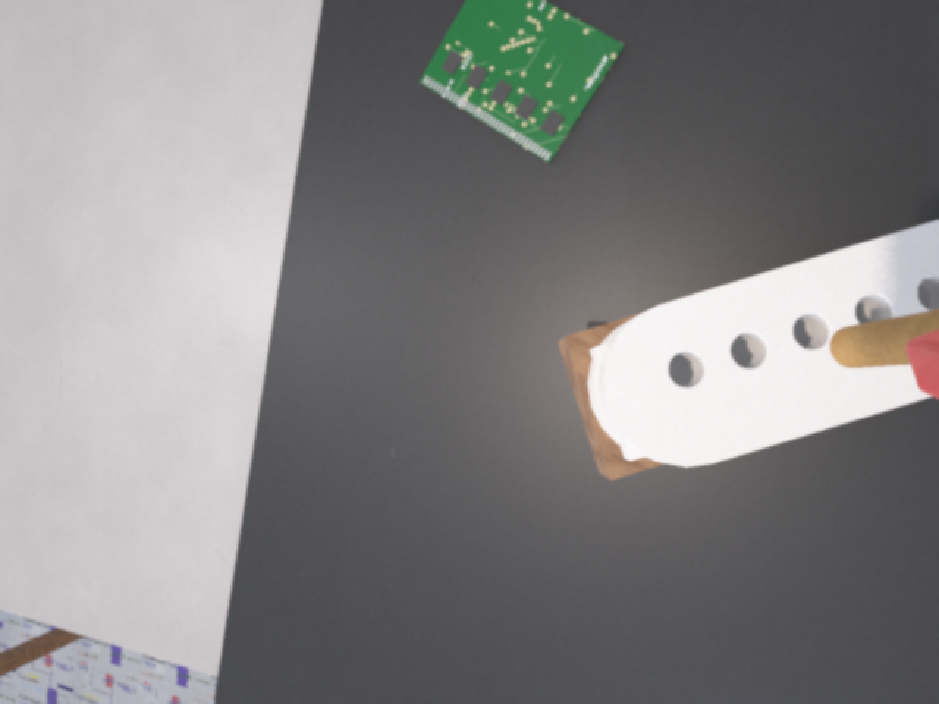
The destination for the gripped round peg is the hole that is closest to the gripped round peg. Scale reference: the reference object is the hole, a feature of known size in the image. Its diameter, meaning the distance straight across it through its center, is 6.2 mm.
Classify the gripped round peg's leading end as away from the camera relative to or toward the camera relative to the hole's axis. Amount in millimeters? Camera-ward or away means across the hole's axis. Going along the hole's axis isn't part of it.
away, 1 mm
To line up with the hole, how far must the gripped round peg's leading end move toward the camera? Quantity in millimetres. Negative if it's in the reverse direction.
+1
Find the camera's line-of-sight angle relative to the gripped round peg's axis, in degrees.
27.5°
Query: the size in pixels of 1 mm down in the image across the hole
5.9
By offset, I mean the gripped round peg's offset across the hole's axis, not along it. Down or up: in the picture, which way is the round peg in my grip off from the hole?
down
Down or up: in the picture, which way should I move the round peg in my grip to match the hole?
up
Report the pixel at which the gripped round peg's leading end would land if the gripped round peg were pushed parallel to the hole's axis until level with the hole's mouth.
(757, 361)
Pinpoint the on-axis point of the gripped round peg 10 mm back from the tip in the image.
(897, 341)
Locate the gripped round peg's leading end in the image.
(851, 347)
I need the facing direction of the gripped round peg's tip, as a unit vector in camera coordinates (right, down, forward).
[0.03, 0.08, 1.00]
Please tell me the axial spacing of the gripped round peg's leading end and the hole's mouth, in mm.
31 mm
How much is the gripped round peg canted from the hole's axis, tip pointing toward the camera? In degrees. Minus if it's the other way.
+0.1
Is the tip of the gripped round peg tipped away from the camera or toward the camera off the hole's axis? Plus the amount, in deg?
toward, 0.1°
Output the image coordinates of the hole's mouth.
(749, 350)
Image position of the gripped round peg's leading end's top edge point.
(846, 326)
